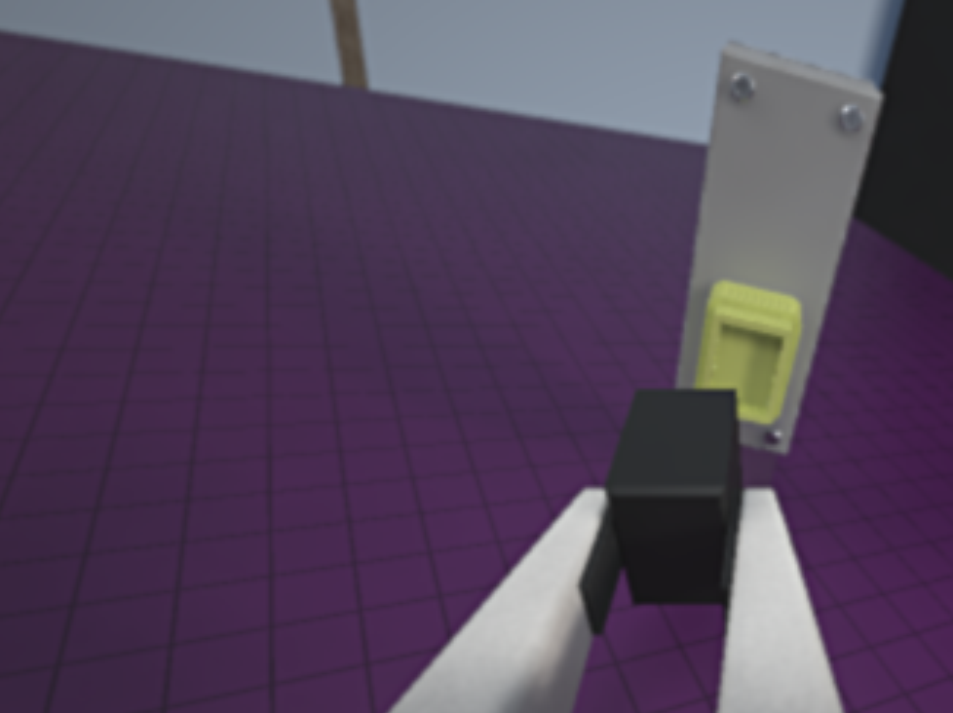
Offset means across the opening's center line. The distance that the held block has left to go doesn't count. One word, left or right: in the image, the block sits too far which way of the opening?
left
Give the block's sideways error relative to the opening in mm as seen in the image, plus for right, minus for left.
-7.2 mm
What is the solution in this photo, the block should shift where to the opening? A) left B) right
B
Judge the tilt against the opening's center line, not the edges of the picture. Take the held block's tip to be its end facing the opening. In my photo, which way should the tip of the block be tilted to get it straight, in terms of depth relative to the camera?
Away from the camera
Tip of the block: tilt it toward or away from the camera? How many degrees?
Away, 3.3°
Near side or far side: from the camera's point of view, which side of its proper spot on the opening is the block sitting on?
Near side
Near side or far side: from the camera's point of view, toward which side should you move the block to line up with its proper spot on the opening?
Far side
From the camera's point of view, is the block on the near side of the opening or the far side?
The near side.
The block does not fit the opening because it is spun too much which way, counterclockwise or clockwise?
counterclockwise
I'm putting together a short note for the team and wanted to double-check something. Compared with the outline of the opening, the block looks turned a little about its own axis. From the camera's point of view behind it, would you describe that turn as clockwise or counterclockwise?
Counterclockwise
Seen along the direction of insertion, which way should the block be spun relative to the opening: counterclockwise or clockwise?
It should be spun clockwise.
